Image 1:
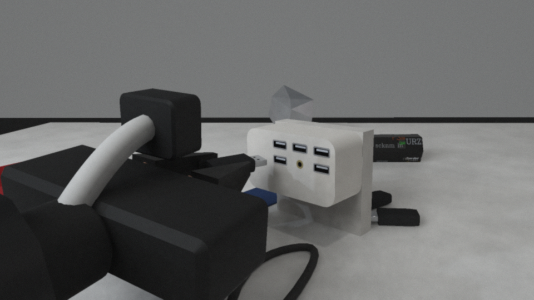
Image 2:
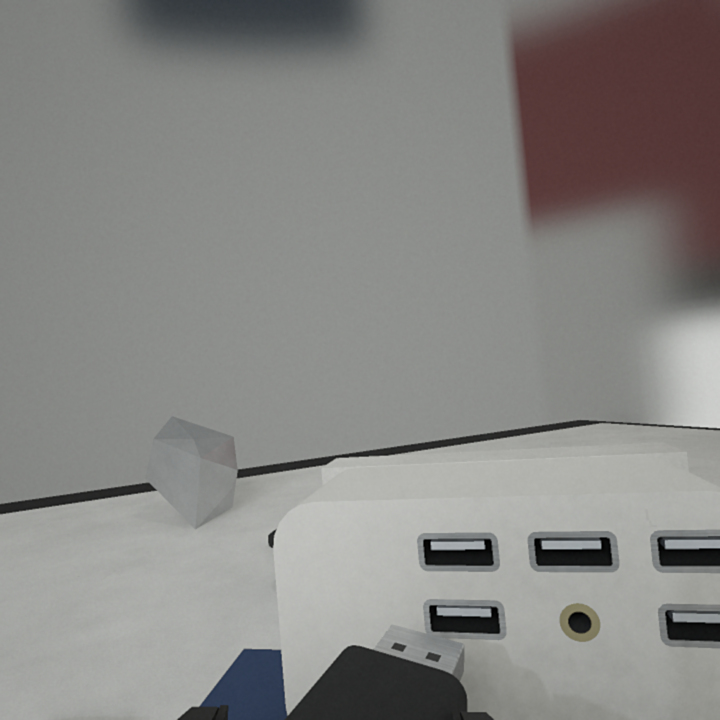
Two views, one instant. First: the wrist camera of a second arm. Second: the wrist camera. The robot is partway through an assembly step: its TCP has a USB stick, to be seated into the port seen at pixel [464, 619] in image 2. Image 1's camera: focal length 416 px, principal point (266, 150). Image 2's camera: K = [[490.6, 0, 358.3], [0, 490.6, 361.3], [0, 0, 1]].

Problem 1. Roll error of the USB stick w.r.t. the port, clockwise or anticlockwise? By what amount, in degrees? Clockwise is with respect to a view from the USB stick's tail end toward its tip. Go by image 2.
7° clockwise
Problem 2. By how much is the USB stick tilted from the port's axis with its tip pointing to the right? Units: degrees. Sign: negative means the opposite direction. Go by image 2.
+11
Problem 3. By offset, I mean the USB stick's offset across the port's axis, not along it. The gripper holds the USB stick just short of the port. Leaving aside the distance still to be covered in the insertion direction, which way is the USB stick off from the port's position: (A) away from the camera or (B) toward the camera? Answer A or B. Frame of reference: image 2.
B
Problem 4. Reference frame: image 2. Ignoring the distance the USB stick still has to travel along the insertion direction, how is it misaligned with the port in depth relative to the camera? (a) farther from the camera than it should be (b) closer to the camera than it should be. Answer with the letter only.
b
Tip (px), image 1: (262, 159)
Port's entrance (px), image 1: (280, 160)
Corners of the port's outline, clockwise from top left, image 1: (274, 155), (286, 158), (286, 164), (274, 162)
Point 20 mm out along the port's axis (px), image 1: (261, 165)
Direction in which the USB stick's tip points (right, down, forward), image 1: [0.82, -0.14, 0.55]
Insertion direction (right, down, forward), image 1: [0.70, -0.18, 0.69]
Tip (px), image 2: (426, 647)
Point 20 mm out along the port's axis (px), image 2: (460, 689)
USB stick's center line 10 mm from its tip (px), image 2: (405, 684)
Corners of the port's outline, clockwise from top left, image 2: (428, 604), (498, 606), (500, 634), (431, 631)
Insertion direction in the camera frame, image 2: [0.23, 0.01, 0.97]
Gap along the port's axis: 14 mm
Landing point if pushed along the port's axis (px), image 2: (433, 606)
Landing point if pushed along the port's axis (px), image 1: (274, 156)
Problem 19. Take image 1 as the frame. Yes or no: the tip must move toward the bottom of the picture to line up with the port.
Yes
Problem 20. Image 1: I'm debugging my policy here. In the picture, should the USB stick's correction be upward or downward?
Downward
